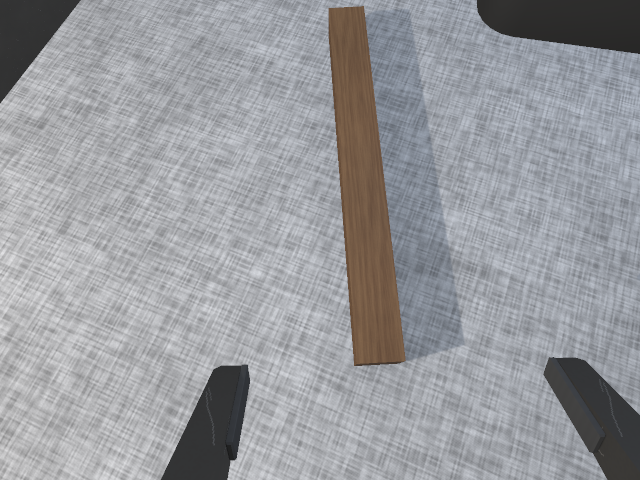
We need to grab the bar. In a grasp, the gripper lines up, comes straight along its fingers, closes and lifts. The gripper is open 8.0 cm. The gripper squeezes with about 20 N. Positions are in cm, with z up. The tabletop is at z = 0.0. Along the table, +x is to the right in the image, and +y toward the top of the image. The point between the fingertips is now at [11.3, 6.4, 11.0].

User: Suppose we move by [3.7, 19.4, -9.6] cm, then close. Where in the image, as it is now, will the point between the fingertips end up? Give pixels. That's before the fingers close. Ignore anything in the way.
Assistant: [412, 60]

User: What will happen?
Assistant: A finger hits the bar on the way in.

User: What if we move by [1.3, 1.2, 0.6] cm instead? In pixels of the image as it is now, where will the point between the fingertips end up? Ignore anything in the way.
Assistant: [445, 321]

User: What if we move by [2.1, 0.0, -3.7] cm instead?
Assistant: [440, 373]

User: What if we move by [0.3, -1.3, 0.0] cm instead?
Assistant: [412, 420]

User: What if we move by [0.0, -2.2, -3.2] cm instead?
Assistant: [387, 444]

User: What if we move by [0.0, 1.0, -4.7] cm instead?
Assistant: [376, 346]

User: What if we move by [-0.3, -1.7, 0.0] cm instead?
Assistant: [388, 436]

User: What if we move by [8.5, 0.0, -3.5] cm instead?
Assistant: [627, 372]

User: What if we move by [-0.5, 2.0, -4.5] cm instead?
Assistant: [363, 319]
